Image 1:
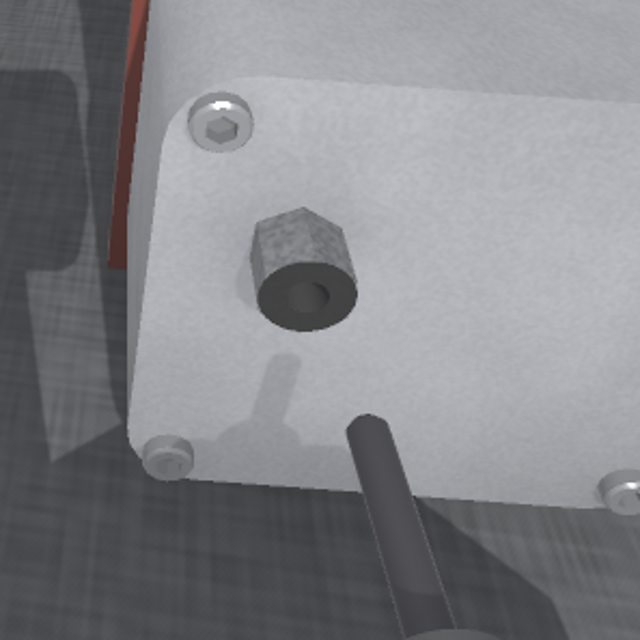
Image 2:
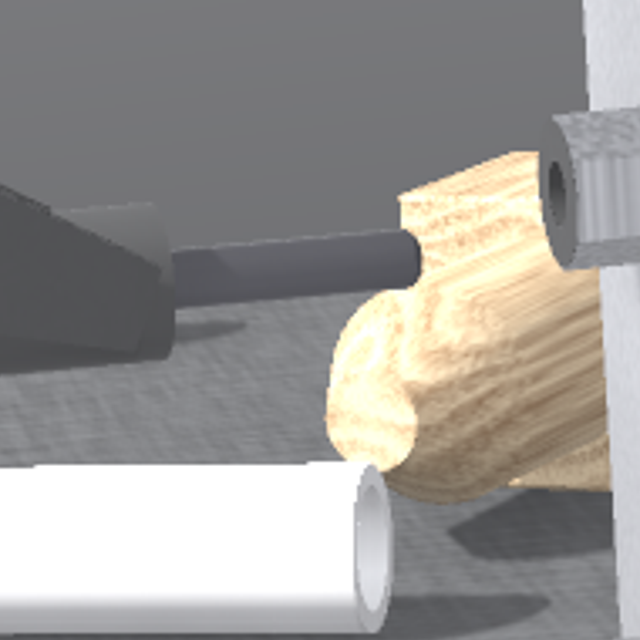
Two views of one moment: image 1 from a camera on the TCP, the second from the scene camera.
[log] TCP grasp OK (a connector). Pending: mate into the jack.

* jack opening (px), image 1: (307, 297)
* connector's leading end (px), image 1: (365, 424)
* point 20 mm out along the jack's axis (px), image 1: (355, 511)
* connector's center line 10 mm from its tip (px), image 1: (403, 546)
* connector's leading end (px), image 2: (417, 258)
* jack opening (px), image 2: (558, 193)
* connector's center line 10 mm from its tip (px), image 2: (273, 271)
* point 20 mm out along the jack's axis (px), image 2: (270, 223)
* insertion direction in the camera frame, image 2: [0.99, -0.10, 0.13]
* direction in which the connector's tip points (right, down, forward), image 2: [0.98, -0.09, 0.18]
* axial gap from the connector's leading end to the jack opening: 10.9 mm
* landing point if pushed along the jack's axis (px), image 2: (574, 241)
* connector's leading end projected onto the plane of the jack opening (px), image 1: (338, 318)

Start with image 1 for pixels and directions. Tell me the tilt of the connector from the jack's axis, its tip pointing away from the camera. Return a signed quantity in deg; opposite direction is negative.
0

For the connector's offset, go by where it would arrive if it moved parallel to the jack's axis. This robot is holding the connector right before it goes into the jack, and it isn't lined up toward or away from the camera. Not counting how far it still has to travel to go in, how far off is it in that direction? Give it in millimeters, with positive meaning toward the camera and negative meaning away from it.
-3.8 mm

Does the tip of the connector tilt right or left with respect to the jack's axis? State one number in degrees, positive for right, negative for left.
-3

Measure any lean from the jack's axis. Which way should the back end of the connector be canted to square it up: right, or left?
It should be canted left.

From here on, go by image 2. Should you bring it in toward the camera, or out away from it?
Out away from it

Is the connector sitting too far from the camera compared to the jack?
No

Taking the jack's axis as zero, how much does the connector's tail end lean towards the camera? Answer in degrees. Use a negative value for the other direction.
3
